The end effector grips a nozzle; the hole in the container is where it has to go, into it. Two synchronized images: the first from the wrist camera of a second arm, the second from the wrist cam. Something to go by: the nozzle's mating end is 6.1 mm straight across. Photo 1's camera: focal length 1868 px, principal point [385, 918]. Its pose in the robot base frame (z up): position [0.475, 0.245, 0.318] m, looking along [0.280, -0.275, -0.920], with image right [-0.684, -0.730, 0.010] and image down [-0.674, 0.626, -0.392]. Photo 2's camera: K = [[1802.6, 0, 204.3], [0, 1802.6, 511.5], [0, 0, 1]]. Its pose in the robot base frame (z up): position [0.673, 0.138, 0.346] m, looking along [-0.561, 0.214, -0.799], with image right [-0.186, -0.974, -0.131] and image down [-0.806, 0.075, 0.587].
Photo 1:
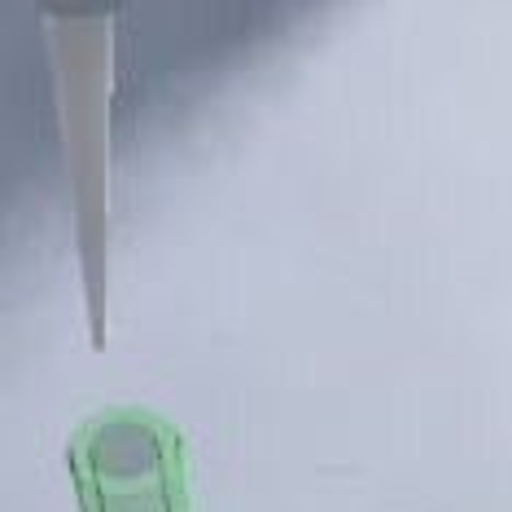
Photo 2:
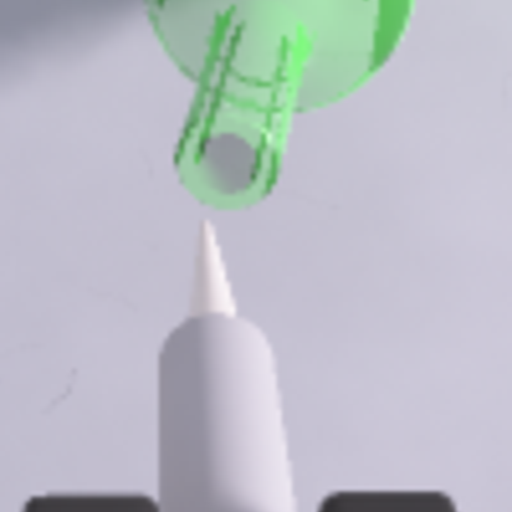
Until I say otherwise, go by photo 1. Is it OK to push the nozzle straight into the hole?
Not yet. Swing the nozzle's rear end 6° left and 10° closer to the camera, pivoting on its tip. Then guide it straight in.
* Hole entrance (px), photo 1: [124, 450]
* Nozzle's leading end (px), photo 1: [99, 347]
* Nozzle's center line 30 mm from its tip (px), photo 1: [80, 67]
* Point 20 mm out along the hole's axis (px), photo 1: [100, 324]
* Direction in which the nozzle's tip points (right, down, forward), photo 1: [-0.07, 0.56, 0.82]
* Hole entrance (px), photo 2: [226, 163]
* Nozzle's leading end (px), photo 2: [205, 226]
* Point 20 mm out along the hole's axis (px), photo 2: [204, 242]
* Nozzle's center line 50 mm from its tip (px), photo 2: [220, 423]
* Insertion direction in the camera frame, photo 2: [0.13, -0.59, 0.80]
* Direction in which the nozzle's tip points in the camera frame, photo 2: [-0.03, -0.48, 0.88]
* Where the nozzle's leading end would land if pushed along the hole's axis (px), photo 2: [223, 161]
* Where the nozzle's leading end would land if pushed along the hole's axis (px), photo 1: [119, 450]

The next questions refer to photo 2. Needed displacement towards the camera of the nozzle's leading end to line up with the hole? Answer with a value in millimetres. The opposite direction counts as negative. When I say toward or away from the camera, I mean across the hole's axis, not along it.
-0.2
